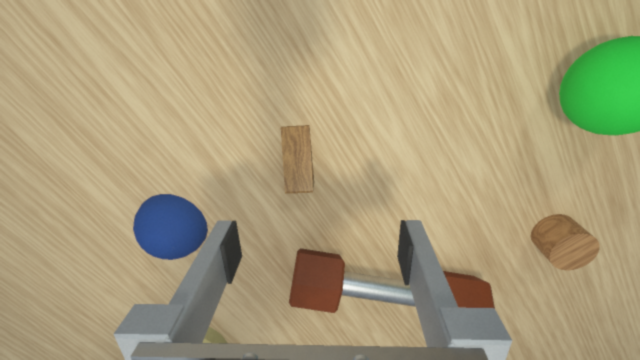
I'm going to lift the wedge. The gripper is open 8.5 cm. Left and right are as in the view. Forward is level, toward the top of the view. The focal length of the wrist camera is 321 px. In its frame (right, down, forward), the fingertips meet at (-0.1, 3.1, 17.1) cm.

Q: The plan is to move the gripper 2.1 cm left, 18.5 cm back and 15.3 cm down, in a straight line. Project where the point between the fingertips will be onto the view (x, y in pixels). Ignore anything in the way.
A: (307, 285)

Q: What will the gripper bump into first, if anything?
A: The dumbbell

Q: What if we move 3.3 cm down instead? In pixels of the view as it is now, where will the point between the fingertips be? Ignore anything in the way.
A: (320, 206)

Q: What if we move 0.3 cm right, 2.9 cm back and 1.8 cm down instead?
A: (325, 259)
